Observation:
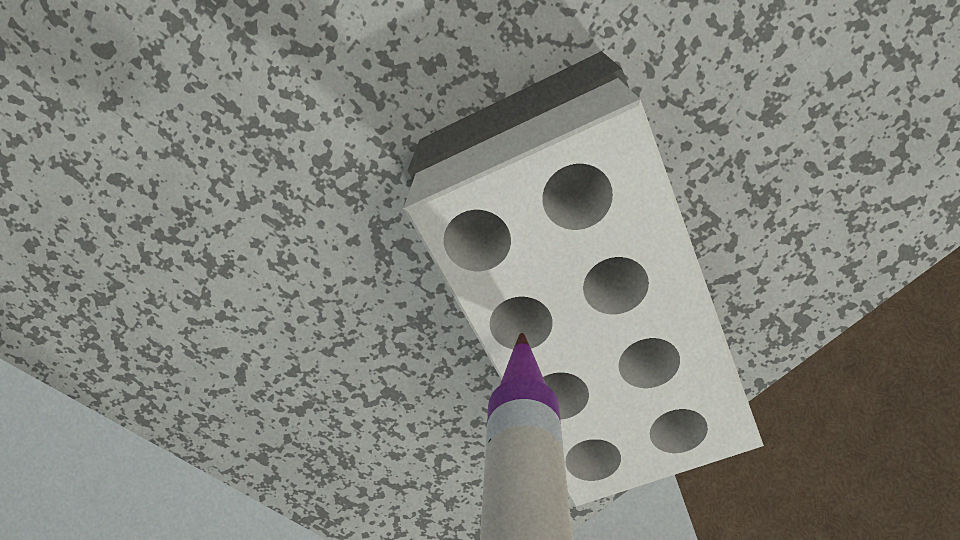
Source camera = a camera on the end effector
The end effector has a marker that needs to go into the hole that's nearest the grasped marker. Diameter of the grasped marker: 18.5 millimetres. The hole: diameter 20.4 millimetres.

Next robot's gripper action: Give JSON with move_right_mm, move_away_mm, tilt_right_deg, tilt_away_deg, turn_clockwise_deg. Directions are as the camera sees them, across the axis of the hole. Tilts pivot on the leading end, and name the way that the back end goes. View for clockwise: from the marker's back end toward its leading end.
{"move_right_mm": 0.0, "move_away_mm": -0.1, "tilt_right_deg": 2, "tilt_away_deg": 1, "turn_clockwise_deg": 0}
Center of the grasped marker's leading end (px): [521, 335]
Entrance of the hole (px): [521, 324]
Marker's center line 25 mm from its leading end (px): [522, 383]
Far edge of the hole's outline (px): [523, 350]
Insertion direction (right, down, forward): [0.01, -0.46, 0.89]
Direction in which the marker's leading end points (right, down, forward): [0.05, -0.44, 0.89]
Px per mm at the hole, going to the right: 3.1
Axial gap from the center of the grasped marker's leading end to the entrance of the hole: 6.6 mm
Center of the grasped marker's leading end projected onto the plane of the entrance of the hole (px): [521, 324]
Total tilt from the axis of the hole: 2°
